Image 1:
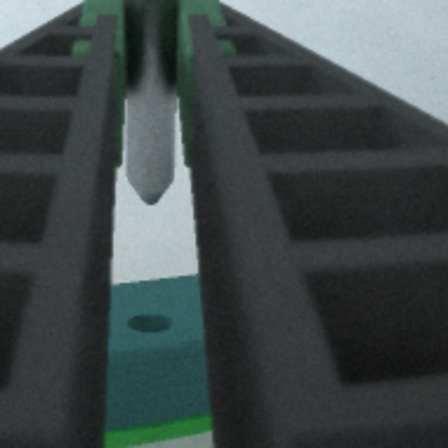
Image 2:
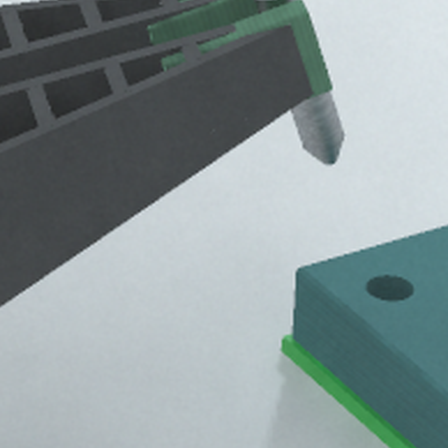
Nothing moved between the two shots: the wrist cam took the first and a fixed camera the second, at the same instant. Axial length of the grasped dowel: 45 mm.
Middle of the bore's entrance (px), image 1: [150, 323]
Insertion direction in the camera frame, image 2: [-0.08, 0.81, 0.58]
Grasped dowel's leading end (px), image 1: [150, 200]
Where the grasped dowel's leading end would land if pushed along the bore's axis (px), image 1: [150, 351]
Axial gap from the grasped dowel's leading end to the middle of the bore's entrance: 34 mm
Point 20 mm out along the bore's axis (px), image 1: [150, 242]
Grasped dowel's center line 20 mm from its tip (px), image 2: [305, 85]
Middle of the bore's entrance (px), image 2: [389, 288]
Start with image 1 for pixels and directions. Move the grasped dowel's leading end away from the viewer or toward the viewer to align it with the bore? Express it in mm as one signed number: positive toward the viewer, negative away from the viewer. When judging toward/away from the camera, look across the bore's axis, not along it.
-16
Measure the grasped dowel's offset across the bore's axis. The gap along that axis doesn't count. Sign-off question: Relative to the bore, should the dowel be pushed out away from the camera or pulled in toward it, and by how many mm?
Out away from the camera, 16 mm
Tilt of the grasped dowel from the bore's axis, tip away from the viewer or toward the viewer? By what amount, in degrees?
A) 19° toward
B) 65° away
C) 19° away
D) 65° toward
C
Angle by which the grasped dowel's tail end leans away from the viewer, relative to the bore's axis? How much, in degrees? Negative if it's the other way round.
-19
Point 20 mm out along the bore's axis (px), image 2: [396, 211]
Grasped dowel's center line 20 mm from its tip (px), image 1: [151, 112]
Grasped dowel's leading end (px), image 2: [330, 161]
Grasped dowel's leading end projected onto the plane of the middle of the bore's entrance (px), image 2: [321, 292]
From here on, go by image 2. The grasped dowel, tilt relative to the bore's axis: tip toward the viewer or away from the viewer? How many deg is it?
6° away
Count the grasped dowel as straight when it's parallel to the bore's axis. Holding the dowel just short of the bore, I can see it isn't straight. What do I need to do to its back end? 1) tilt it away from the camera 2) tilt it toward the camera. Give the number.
1
